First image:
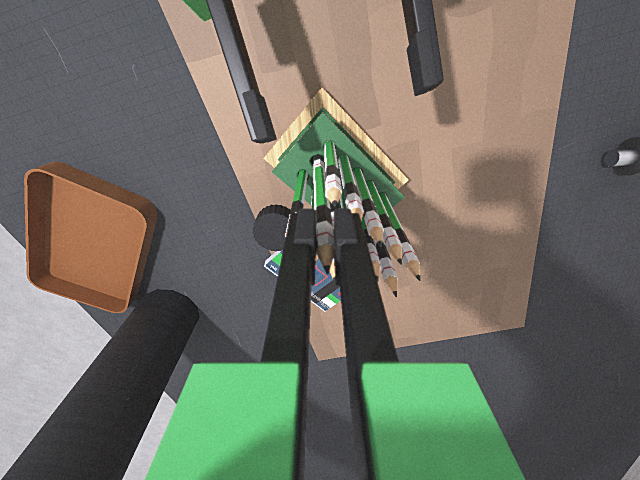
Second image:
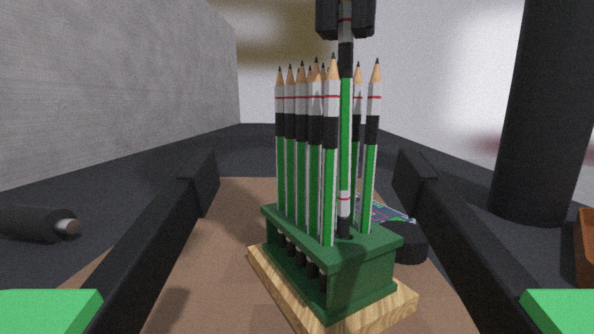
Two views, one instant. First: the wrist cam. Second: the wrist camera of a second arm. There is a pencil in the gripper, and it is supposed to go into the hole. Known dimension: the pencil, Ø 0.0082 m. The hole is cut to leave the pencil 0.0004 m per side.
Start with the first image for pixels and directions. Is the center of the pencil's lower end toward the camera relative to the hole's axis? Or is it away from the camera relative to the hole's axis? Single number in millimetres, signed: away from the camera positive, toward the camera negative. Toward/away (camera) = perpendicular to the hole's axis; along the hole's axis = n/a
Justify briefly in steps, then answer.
The first image: leading end at [318, 159], hole at [315, 161]
The second image: leading end at [342, 234], hole at [346, 235]
Let g be the gap along the axis, d the offset away from the first image's camera, and s the offset to the right in the first image
s ≈ 1.7 mm
In the first image it looks -2.0 mm out along the axis: 0.28 g + 0.96 d - 0.01 s = -2.0
In the second image it looks 0.5 mm out along the axis: 0.88 g + 0.47 d + 0.07 s = 0.5
Solving: g = 1.8 mm, d = -2.6 mm
Final answer: -2.6
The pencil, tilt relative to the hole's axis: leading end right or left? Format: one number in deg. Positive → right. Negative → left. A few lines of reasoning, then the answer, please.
Leading end at [318, 159]
50 mm back along its center line: [319, 181]
If it were straight, that would be at [317, 181]
The difference has a component of 2.8 px right
At about 1.6 px/mm, that's 2.8 / 1.6 = 1.7 mm
Its tail end leans asin(1.7 / 50) = 2° that way, so its leading end points left
Final answer: -2
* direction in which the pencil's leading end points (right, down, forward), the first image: [-0.03, -0.52, 0.85]
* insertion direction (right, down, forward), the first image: [0.01, -0.53, 0.85]
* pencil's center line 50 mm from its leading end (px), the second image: [344, 157]
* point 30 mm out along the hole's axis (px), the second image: [348, 192]
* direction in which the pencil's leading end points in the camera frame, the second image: [0.03, 0.96, 0.27]
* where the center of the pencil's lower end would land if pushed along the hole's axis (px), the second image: [342, 237]
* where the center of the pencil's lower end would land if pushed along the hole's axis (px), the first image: [318, 158]
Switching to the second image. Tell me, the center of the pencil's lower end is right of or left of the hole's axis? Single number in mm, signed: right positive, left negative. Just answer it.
-2.1
